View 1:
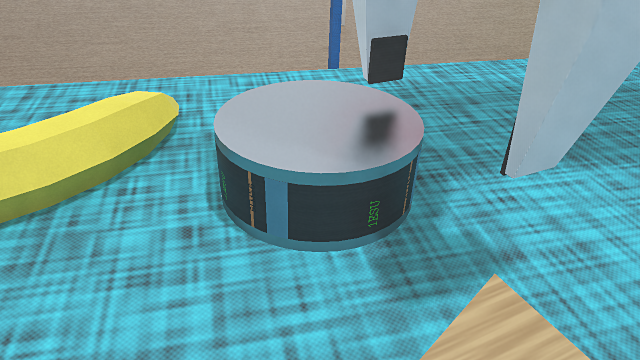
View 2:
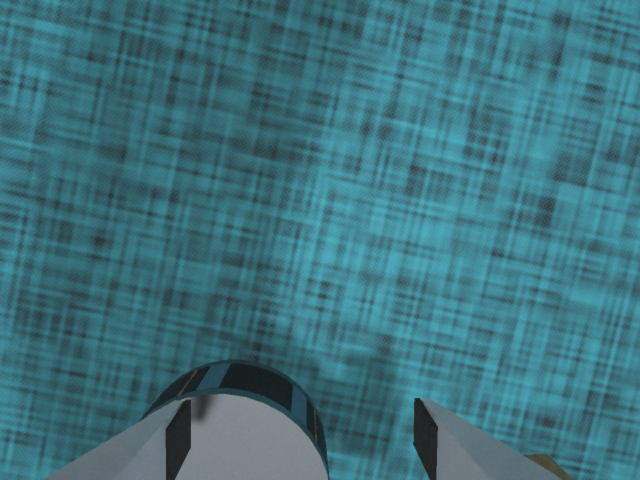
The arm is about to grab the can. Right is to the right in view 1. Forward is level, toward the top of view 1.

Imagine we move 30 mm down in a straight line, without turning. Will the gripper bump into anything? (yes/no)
yes
